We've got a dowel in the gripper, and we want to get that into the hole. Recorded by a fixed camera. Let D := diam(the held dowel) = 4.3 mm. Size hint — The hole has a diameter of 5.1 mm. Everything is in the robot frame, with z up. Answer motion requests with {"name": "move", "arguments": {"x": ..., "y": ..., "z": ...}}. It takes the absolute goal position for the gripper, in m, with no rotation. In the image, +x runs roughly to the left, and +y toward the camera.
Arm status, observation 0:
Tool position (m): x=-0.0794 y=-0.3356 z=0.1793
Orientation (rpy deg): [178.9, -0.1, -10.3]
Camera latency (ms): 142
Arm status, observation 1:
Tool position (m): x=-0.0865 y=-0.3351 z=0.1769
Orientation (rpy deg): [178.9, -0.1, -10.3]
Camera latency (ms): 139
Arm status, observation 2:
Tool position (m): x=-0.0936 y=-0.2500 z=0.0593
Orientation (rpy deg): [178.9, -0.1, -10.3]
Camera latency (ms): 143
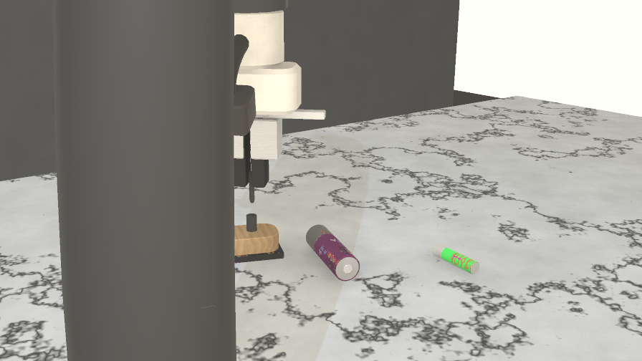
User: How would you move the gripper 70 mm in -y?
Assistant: {"name": "move", "arguments": {"x": -0.0936, "y": -0.3200, "z": 0.0593}}
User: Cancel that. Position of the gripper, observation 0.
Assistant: x=-0.0794 y=-0.3356 z=0.1793
